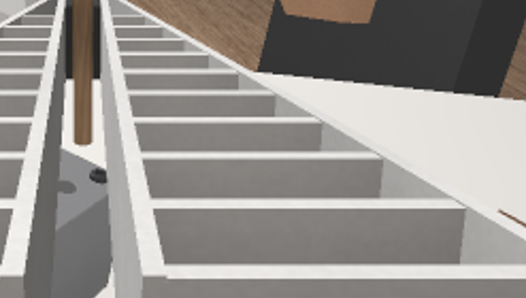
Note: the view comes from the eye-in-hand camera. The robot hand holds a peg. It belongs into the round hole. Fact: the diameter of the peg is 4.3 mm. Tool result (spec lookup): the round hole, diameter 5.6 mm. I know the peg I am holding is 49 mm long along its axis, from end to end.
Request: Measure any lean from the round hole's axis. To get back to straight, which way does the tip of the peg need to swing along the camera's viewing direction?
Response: Away from the camera
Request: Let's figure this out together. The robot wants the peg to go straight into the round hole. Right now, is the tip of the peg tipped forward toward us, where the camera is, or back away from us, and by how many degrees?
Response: Forward toward us, 3 degrees.
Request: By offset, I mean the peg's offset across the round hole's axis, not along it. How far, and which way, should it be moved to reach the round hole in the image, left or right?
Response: 2.2 mm left
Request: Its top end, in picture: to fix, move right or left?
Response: right
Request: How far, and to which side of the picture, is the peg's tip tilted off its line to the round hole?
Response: 10° to the right
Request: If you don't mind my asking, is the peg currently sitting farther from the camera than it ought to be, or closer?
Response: farther
